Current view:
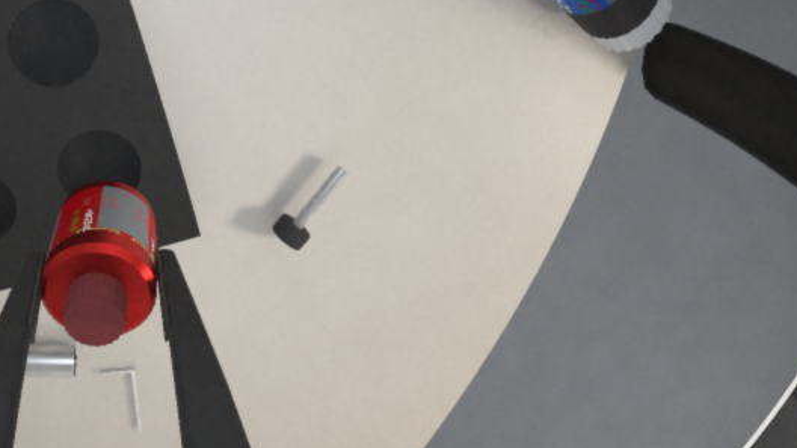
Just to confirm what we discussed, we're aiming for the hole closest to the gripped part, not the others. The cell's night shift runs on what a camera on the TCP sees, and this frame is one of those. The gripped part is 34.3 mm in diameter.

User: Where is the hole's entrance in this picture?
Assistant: [99, 170]

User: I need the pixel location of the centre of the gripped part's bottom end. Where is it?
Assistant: [106, 222]

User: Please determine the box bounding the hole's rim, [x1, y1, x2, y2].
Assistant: [56, 130, 141, 207]

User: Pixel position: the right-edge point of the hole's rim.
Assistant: [141, 171]

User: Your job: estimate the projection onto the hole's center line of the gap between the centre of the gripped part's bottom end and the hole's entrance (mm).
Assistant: 42.1 mm

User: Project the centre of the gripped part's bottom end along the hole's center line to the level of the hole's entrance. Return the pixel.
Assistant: [107, 174]

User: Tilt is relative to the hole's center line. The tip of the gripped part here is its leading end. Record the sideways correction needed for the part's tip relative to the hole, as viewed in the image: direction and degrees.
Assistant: Left, 3.3°

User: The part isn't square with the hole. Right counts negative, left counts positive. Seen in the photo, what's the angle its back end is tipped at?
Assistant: 3.3°

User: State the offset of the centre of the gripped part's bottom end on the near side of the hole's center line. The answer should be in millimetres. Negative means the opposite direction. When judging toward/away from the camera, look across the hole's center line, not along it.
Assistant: -1.7

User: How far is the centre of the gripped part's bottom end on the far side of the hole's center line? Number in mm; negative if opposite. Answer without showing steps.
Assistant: 1.7

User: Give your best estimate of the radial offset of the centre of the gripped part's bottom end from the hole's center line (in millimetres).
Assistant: 3.8 mm

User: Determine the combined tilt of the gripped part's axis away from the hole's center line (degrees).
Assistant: 3.3 degrees
